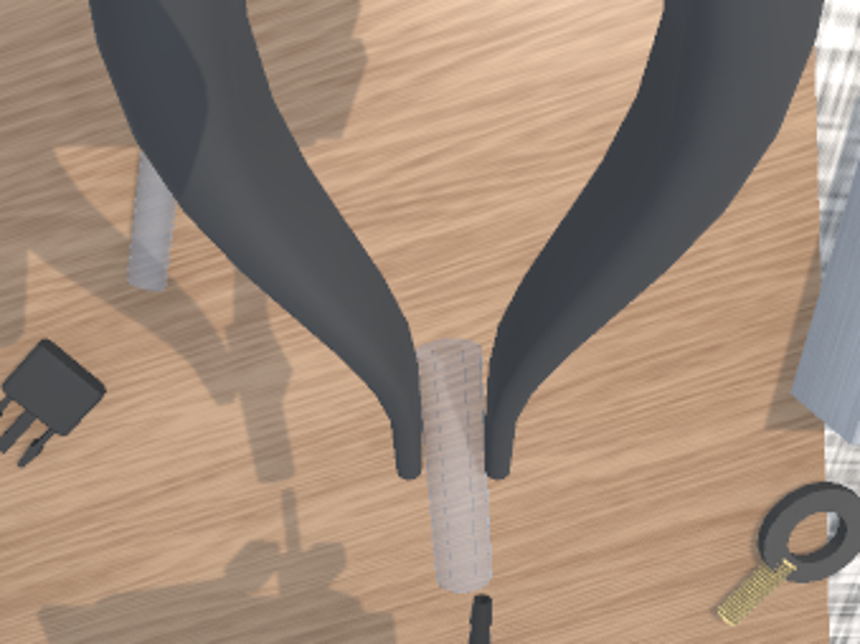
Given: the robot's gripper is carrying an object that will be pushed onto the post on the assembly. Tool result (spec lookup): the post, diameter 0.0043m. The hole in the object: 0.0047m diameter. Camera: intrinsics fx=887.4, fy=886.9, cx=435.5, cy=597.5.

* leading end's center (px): (464, 578)
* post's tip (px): (482, 599)
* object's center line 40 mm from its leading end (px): (449, 363)
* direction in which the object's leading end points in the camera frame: [0.08, 0.81, 0.58]
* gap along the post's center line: 0.3 cm
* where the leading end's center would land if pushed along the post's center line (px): (463, 592)
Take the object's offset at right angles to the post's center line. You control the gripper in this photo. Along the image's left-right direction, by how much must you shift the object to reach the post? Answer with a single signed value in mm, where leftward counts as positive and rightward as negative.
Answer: -4 mm
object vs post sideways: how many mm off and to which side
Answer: 4 mm, left
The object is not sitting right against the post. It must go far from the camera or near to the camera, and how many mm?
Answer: Near to the camera, by 2 mm.
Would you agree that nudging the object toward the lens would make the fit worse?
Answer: No
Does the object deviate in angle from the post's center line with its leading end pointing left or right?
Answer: right
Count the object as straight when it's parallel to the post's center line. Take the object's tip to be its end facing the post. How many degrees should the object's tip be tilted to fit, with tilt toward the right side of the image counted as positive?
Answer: -6.1°
